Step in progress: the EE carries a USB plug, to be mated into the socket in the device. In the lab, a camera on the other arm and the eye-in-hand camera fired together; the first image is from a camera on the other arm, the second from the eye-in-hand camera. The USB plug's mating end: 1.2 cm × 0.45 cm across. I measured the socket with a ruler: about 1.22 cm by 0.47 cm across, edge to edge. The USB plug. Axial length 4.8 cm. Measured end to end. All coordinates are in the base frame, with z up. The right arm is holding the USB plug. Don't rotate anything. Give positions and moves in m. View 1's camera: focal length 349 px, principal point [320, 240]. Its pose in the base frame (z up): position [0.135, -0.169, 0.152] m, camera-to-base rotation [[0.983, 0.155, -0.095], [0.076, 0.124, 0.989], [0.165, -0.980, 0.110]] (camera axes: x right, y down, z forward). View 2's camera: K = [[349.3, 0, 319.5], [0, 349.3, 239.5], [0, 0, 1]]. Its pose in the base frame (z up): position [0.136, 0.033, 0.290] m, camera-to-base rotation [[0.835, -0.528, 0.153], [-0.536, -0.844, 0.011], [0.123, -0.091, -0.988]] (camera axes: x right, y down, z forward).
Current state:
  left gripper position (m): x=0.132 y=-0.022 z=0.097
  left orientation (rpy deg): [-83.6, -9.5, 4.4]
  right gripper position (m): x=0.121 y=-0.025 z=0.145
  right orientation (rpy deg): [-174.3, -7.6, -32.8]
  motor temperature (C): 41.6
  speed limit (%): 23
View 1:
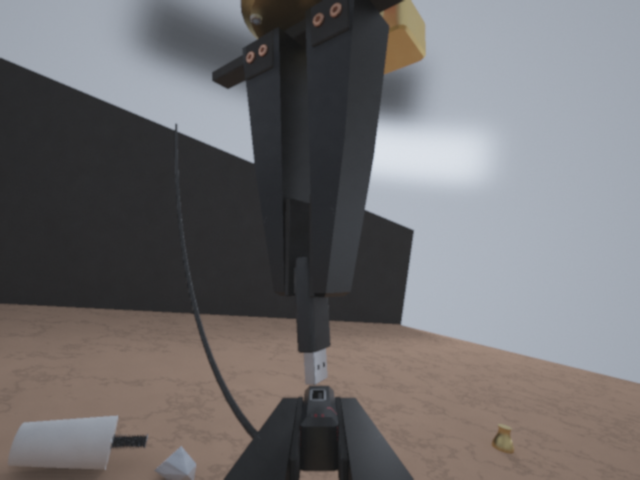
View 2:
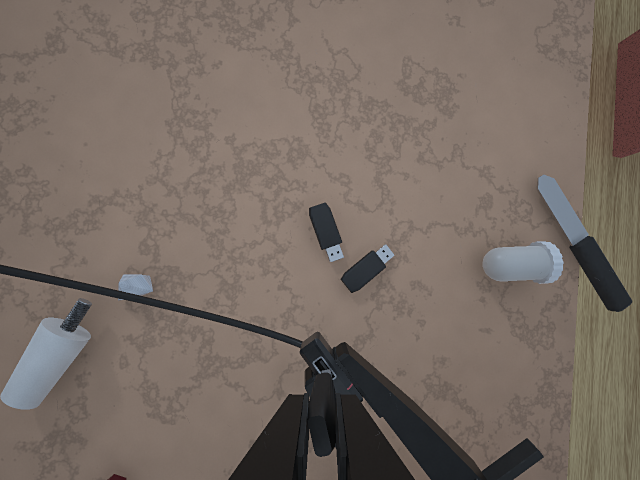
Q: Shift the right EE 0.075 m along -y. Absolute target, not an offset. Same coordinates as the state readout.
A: x=0.121 y=-0.100 z=0.145
